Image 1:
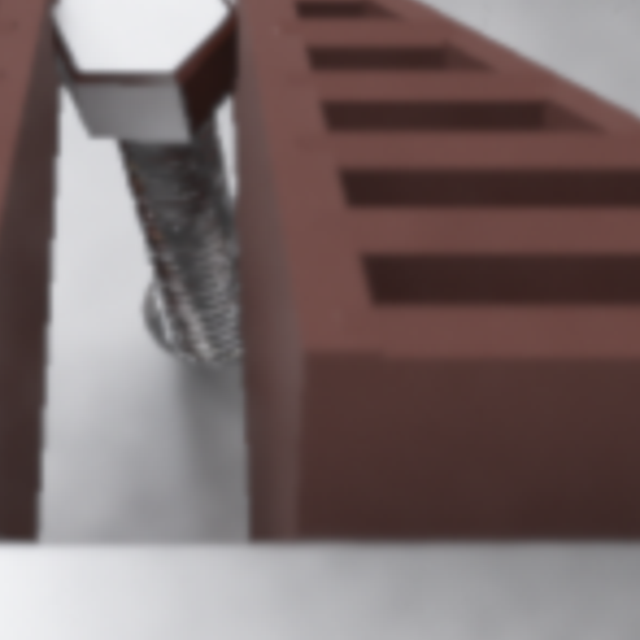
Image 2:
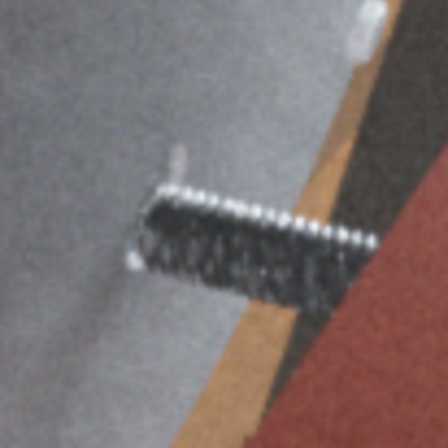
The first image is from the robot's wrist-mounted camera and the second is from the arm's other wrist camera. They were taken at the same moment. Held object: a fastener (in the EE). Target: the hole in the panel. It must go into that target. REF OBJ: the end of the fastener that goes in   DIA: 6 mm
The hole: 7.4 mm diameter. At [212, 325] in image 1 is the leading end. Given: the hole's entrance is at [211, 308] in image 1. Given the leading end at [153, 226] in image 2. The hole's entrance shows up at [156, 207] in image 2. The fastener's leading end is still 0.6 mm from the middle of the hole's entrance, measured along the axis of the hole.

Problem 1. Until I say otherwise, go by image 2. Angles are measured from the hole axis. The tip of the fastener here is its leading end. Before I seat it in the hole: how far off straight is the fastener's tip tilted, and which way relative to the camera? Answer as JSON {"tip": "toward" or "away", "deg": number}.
{"tip": "away", "deg": 6}

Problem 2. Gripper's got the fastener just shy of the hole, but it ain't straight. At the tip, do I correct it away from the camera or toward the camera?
Toward
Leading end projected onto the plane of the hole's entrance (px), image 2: [145, 222]
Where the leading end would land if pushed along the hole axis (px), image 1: [212, 330]

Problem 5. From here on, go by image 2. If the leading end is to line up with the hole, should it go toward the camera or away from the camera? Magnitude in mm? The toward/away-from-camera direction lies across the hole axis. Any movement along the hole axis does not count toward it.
Away, 1 mm
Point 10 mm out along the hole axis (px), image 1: [214, 207]
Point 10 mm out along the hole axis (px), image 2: [299, 263]
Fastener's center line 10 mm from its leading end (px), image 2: [300, 265]
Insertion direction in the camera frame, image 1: [0.00, 0.75, 0.66]

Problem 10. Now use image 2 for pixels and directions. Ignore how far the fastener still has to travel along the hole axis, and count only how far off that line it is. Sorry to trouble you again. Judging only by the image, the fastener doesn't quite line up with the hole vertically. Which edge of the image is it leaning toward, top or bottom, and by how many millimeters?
Bottom, 1 mm

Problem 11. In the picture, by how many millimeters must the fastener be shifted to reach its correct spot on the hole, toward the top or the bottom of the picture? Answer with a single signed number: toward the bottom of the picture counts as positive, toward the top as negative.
-1 mm

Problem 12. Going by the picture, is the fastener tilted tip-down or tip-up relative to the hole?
tip-down
